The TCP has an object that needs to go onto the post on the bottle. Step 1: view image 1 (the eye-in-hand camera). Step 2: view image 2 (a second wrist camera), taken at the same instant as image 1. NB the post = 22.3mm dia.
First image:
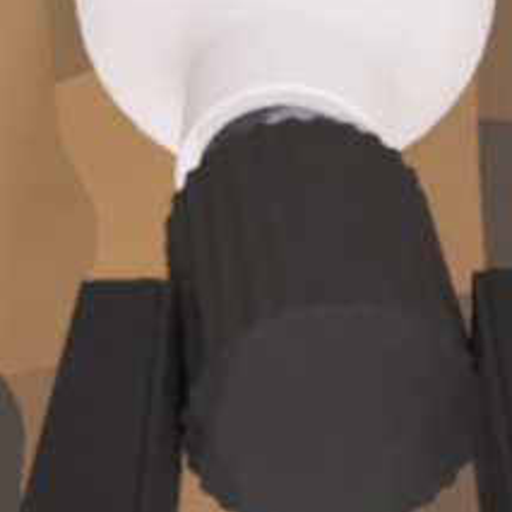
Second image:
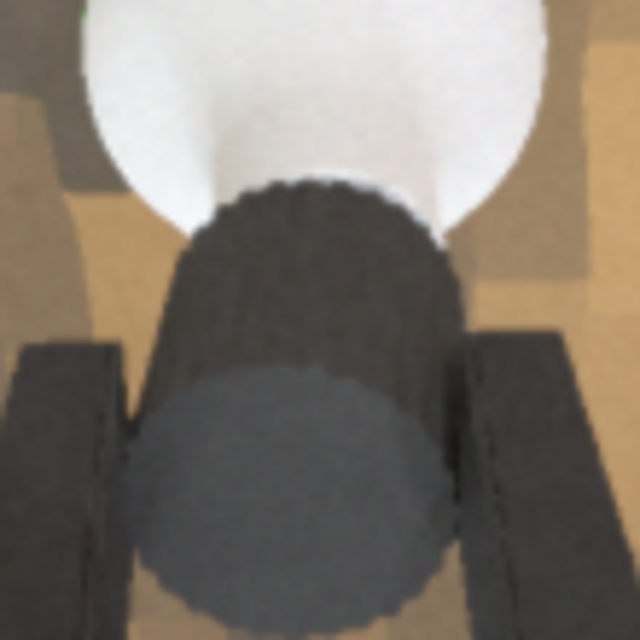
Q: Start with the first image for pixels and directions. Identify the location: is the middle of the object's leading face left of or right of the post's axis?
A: Right
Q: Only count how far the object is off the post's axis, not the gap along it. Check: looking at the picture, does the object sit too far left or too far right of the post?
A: Too far right
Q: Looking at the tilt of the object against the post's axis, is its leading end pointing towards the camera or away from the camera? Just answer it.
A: Towards
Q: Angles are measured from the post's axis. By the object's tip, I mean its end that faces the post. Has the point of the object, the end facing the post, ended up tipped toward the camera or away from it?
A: Toward the camera
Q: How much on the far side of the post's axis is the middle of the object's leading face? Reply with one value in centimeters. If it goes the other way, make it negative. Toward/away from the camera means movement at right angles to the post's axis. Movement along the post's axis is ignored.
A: 0.1
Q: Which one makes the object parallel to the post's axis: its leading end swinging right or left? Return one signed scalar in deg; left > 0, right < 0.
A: -6
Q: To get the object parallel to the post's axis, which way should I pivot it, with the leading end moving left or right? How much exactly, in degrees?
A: 6° right
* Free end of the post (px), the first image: (284, 183)
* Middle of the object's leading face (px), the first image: (297, 232)
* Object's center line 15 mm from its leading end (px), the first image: (314, 321)
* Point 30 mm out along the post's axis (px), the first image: (283, 355)
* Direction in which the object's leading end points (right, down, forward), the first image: [-0.10, -0.58, 0.81]
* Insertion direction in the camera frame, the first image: [0.00, -0.56, 0.83]
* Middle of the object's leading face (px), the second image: (316, 309)
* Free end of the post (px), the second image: (328, 276)
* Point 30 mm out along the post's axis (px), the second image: (339, 472)
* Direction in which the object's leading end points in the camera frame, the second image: [0.10, -0.53, 0.84]
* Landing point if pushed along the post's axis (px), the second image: (314, 265)
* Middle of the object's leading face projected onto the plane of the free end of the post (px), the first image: (297, 193)
